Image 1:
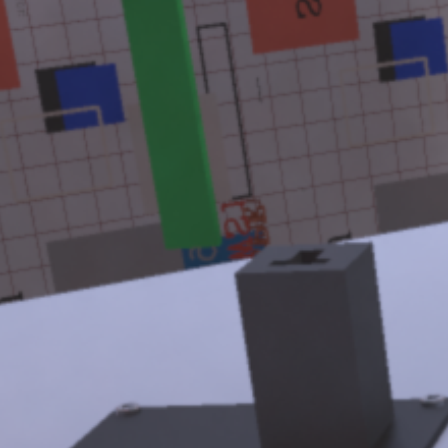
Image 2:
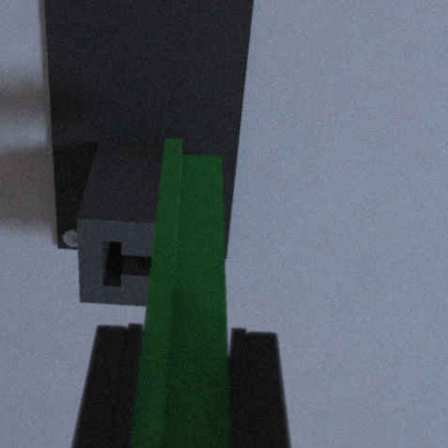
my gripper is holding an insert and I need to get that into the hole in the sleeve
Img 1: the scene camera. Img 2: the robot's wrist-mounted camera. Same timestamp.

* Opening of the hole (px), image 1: (304, 257)
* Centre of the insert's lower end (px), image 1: (199, 241)
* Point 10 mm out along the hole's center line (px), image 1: (299, 216)
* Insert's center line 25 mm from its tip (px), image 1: (182, 141)
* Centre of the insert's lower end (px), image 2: (192, 165)
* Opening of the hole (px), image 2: (129, 265)
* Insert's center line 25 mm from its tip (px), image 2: (190, 218)
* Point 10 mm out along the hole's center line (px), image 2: (125, 287)
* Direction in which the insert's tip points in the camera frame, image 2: [0.02, -0.57, 0.82]
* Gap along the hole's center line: 1 mm
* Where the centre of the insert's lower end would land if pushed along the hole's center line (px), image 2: (192, 162)
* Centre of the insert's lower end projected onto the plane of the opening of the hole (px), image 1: (200, 247)
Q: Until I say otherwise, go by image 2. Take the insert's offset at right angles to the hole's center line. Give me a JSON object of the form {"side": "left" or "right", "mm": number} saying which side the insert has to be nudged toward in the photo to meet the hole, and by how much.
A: {"side": "left", "mm": 13}
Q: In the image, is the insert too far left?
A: No
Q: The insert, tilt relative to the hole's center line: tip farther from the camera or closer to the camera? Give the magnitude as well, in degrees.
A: 1° farther
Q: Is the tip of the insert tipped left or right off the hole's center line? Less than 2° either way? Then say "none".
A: none
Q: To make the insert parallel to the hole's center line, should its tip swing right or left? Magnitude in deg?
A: 0°
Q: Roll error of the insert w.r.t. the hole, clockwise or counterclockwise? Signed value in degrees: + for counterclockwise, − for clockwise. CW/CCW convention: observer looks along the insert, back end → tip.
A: 1
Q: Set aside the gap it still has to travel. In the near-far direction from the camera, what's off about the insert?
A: It's too near the camera.
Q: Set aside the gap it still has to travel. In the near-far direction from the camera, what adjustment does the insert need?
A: Move it farther from the camera.
